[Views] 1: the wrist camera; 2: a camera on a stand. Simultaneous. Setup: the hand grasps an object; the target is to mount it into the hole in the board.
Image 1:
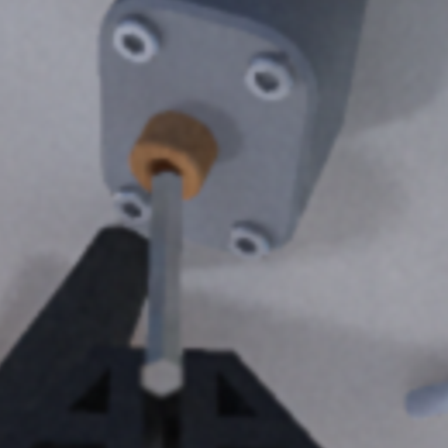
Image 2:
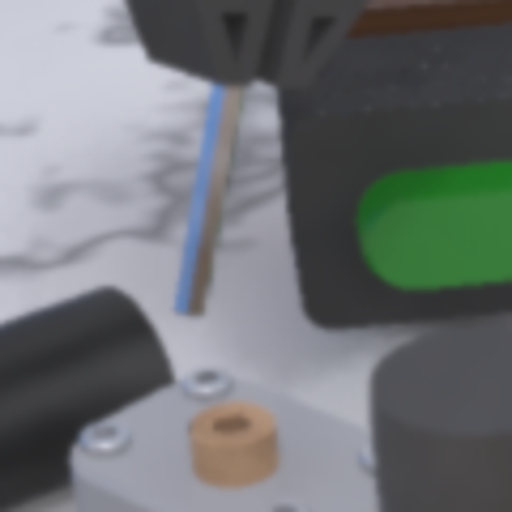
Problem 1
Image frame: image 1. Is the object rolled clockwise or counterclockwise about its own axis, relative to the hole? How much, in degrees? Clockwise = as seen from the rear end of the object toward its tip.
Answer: Hard to tell from this view: probably between 26° clockwise and 13° counterclockwise. I'd look again from closer, or from another side.

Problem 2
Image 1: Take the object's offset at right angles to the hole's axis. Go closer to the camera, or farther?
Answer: Farther.

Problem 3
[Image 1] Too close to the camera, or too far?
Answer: Too close.

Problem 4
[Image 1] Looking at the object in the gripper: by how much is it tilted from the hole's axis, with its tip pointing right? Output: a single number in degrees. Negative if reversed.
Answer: -20

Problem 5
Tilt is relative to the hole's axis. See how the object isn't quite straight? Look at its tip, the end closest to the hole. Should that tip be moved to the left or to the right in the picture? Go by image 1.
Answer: Right
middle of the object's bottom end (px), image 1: (167, 181)
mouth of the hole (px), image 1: (164, 173)
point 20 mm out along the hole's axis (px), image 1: (99, 295)
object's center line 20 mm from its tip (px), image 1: (164, 328)
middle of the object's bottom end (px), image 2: (189, 313)
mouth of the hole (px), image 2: (231, 421)
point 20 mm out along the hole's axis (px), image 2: (214, 257)
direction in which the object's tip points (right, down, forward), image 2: [-0.19, 0.94, 0.27]
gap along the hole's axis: 8.9 mm
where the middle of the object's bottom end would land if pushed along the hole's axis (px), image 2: (197, 384)
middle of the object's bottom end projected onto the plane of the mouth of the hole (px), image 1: (196, 127)

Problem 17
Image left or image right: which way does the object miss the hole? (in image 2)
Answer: Image left
